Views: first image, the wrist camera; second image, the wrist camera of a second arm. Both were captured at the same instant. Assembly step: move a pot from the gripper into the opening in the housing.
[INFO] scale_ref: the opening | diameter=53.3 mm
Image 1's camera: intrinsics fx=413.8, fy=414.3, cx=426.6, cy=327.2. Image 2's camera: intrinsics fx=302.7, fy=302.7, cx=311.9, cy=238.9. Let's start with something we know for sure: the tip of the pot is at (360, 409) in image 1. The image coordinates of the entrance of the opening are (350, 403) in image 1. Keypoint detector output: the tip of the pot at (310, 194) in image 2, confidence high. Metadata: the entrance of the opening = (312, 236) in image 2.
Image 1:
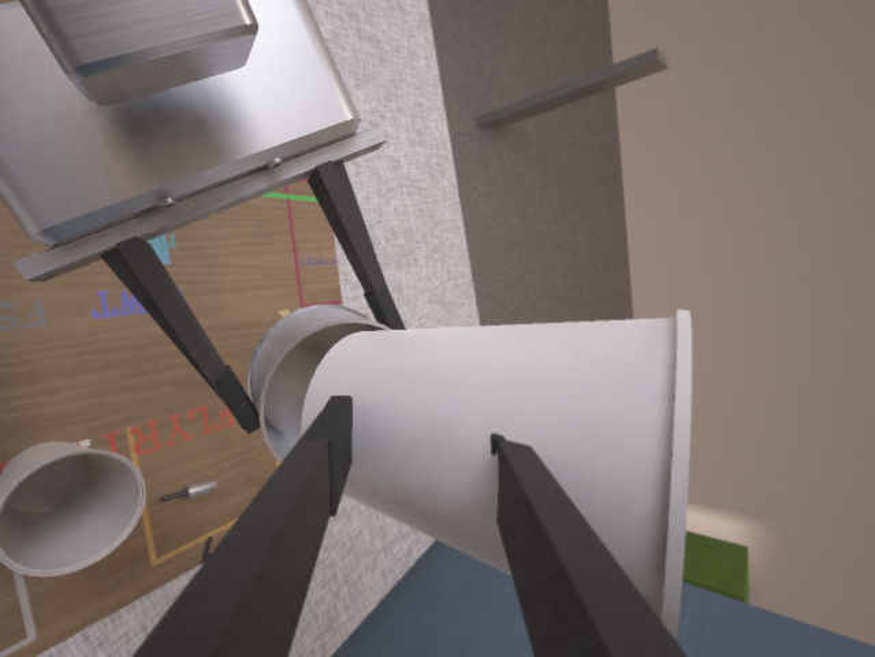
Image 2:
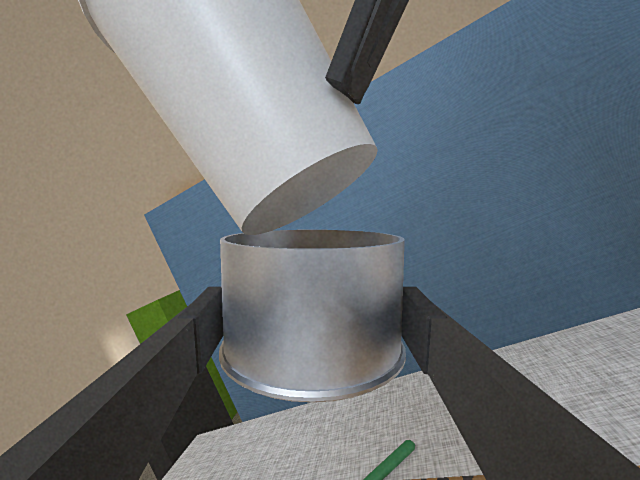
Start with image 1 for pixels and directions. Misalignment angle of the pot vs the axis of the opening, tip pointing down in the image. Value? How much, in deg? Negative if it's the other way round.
1
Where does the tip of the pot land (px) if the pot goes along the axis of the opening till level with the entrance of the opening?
(348, 396)
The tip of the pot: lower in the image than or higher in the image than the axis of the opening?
Higher
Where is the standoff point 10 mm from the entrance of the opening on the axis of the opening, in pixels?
(359, 413)
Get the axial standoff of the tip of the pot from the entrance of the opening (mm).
13.0 mm
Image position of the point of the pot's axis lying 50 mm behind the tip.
(525, 440)
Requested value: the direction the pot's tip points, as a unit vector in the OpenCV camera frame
[-0.86, -0.05, 0.50]
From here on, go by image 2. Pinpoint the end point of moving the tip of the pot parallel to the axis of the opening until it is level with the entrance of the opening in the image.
(310, 237)
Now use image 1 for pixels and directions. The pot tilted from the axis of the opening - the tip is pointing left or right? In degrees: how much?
Left, 34°
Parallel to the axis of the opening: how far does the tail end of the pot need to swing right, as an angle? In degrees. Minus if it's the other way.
-34
